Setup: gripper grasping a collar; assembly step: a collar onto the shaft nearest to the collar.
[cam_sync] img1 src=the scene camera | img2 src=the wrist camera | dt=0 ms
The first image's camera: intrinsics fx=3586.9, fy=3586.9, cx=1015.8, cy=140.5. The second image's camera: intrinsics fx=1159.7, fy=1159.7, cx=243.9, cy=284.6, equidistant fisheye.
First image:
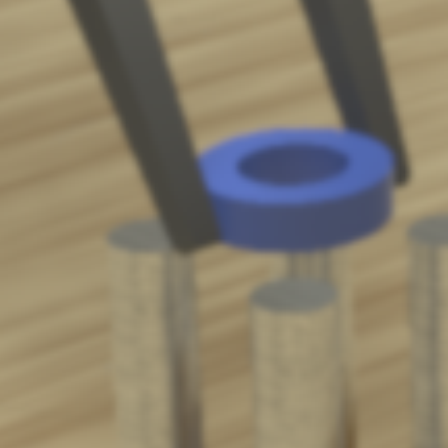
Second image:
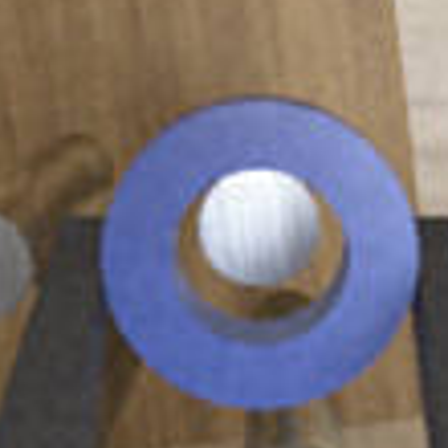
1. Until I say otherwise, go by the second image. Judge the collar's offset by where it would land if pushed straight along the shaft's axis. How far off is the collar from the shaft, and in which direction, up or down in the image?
1.2 mm up

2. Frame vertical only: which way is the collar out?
Toward the top

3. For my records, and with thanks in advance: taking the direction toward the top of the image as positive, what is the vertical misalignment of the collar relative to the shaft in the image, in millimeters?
+1.2 mm
